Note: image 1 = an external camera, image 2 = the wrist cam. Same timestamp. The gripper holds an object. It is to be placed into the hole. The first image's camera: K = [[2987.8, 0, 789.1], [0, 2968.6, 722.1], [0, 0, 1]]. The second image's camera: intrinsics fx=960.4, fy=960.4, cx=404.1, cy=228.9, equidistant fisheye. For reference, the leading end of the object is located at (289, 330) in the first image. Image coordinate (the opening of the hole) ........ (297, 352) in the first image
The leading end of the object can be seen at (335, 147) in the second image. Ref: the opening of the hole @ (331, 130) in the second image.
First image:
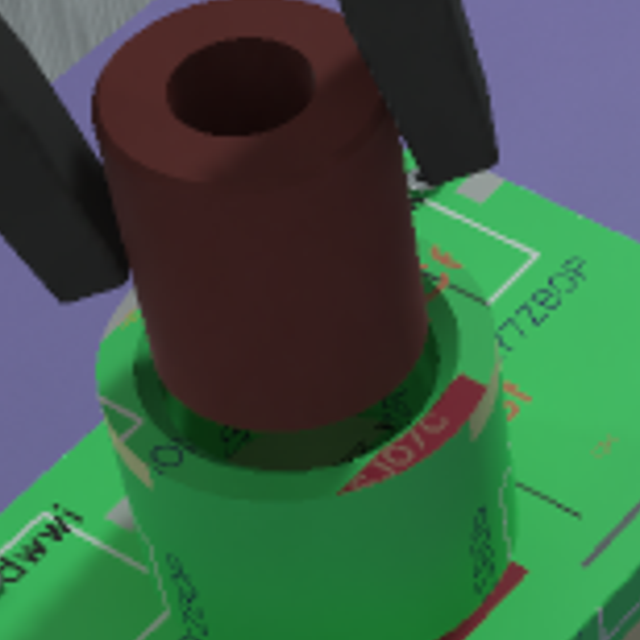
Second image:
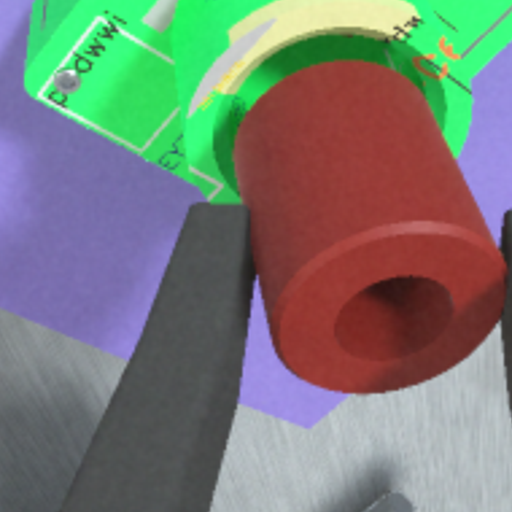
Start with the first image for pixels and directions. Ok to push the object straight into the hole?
Yes. It's lined up and straight, so slide it straight in.
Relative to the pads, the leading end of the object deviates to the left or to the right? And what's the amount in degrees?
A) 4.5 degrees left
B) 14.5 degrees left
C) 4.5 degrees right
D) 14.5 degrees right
B
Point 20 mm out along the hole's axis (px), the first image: (263, 185)
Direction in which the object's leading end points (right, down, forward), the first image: [0.01, 0.60, 0.80]
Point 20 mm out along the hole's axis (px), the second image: (370, 242)
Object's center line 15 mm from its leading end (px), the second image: (364, 231)
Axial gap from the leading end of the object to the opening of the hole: 3.0 mm
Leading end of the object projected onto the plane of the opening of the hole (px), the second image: (330, 132)
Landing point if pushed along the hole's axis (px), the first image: (294, 354)
